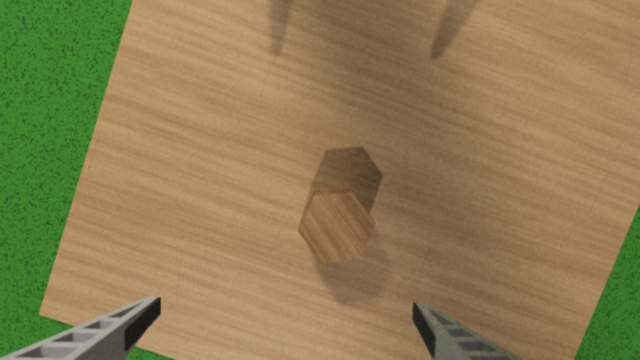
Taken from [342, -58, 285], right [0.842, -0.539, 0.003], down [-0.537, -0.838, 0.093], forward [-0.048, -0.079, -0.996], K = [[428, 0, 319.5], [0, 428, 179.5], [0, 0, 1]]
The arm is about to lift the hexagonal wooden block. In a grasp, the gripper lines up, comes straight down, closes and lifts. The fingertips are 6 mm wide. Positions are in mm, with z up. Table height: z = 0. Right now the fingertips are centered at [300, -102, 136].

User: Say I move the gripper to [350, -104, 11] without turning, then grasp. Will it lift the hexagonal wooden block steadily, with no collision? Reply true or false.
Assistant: false
